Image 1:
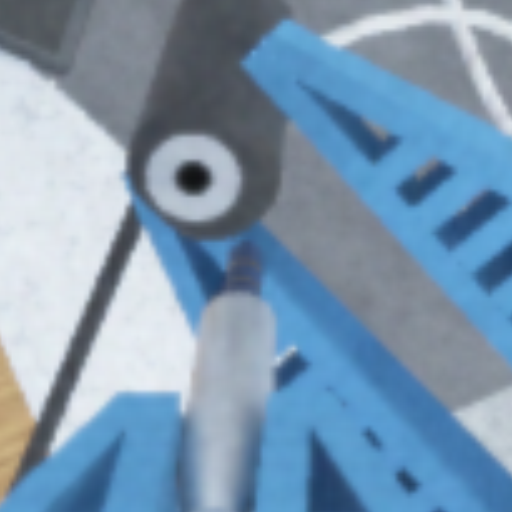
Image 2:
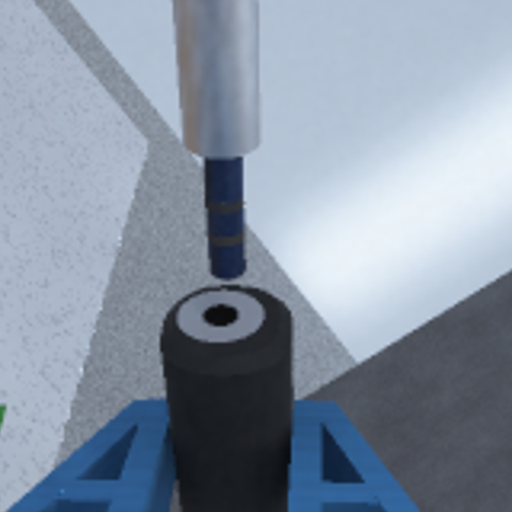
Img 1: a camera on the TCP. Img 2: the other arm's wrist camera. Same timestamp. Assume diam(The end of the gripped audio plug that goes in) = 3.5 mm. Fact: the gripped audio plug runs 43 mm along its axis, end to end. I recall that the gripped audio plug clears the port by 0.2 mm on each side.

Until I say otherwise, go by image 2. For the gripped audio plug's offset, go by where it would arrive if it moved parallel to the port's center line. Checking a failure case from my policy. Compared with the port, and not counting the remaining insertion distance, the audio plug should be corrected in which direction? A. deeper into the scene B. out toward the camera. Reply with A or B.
A
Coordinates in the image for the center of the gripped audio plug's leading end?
[227, 273]
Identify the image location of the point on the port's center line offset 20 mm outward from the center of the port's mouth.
[208, 147]
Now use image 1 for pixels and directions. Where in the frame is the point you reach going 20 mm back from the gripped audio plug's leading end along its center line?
[234, 361]
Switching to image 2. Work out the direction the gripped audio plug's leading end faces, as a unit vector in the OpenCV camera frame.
[-0.02, 0.78, 0.63]
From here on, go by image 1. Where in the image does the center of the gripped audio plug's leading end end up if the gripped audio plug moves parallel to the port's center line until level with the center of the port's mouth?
[253, 210]
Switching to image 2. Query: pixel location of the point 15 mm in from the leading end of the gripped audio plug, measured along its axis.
[221, 129]
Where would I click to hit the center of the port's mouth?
[220, 315]
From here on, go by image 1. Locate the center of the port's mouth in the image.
[193, 178]
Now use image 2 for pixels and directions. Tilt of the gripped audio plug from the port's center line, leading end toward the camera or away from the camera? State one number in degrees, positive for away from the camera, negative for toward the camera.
0.2
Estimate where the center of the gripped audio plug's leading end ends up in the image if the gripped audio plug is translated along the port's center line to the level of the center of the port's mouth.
[232, 354]
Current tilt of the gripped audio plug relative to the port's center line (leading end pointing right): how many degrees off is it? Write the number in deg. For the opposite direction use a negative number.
-0.8
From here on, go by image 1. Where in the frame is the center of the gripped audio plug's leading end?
[246, 255]
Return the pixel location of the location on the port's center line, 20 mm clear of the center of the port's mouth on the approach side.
[172, 269]
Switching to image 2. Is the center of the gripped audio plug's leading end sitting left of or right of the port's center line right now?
right
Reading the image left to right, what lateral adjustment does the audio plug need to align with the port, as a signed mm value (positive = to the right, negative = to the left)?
-1 mm
